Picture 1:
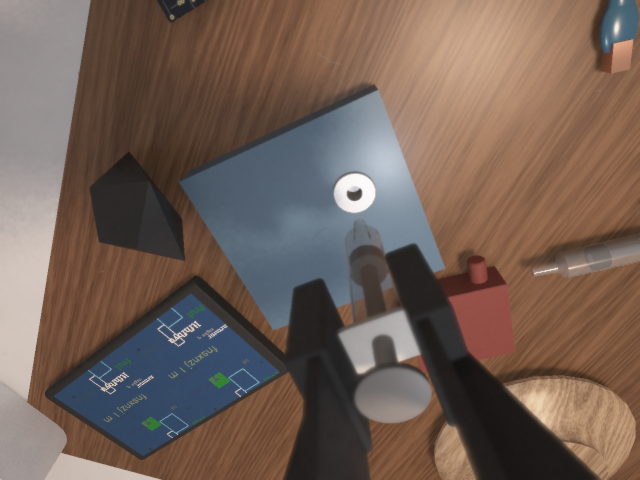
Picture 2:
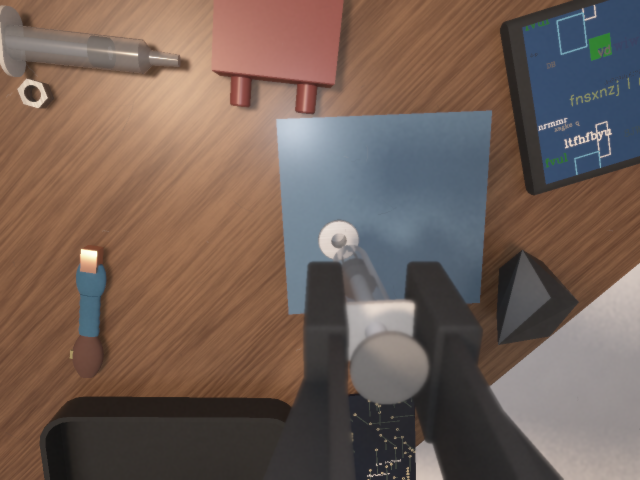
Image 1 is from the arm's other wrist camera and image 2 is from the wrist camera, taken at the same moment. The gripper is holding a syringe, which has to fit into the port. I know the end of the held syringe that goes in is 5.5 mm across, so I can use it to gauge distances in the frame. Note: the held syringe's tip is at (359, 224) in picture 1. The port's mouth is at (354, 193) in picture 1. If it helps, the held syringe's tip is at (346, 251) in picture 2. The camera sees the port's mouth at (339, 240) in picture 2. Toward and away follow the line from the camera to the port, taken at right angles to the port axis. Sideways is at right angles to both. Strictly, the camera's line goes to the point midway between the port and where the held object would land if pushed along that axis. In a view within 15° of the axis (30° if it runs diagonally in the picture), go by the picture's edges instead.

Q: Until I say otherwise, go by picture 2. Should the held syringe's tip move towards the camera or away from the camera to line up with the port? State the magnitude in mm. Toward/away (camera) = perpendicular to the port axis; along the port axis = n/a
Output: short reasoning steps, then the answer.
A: Picture 2: tip at (346, 251), port at (339, 240)
Picture 1: tip at (359, 224), port at (354, 193)
Let g be the gap along the axis, d the offset away from picture 2's camera, and s the offset to the right in picture 2
s ≈ 1.3 mm
In picture 2 it looks 4.4 mm out along the axis: 0.28 g + 0.96 d - 0.01 s = 4.4
In picture 1 it looks 10.7 mm out along the axis: 0.37 g - 0.78 d + 0.51 s = 10.7
Solving: g = 22.8 mm, d = -2.1 mm
Answer: 2.1 mm away
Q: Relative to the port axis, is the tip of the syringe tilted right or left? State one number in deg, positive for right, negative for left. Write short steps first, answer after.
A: Tip at (346, 251)
50 mm back along its center line: (367, 310)
If it were straight, that would be at (371, 310)
The difference has a component of 3.0 px left
At about 4.13 px/mm, that's 3.0 / 4.13 = 0.7 mm
Its back end leans asin(0.7 / 50) = 1° that way, so its tip points right
Answer: 1
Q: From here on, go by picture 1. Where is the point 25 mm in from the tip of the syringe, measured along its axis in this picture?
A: (366, 260)
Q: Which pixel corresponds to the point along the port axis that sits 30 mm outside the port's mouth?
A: (359, 227)
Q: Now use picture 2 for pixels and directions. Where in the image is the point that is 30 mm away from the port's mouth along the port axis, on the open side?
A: (347, 263)
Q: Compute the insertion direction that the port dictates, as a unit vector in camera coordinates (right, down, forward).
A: [-0.06, -0.26, 0.96]
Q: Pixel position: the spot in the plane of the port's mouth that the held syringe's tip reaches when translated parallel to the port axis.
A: (340, 235)
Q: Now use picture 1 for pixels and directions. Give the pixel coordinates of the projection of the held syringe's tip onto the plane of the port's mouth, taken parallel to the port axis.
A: (355, 199)
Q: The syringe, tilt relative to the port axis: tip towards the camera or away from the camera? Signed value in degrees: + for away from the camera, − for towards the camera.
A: 0
